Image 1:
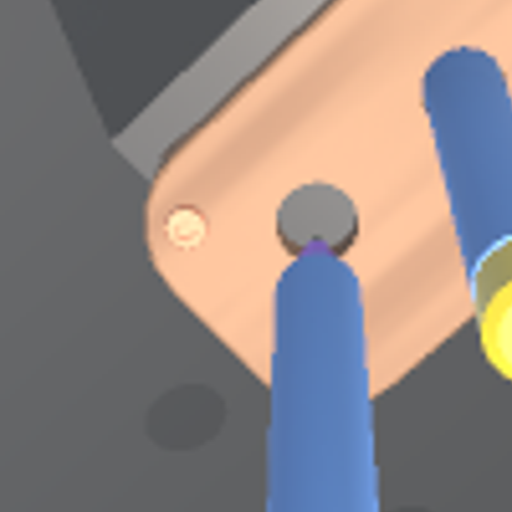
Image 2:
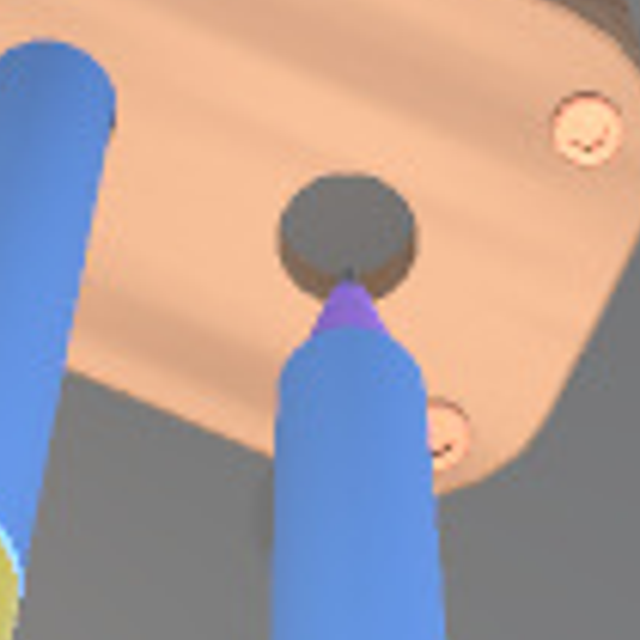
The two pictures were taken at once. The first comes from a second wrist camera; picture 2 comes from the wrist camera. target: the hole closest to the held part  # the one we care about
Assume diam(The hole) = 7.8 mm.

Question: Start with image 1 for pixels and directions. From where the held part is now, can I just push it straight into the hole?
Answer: Yes. It's lined up and straight, so slide it straight in.
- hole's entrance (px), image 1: (317, 223)
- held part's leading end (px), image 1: (316, 238)
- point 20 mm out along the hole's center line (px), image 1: (319, 288)
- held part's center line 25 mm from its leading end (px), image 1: (318, 327)
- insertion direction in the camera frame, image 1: [-0.01, -0.47, 0.89]
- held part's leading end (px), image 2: (347, 273)
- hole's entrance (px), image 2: (347, 239)
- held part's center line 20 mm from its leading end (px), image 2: (351, 421)
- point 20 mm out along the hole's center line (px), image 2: (348, 379)
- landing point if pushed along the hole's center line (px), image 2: (347, 241)
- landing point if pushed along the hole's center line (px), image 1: (316, 223)
